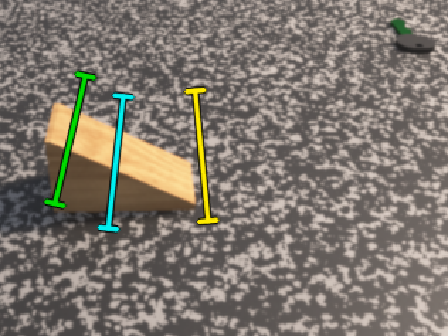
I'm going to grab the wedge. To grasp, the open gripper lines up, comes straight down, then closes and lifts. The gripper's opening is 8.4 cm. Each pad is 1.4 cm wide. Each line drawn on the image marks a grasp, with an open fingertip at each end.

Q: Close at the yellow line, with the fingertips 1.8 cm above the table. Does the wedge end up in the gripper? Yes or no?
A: No
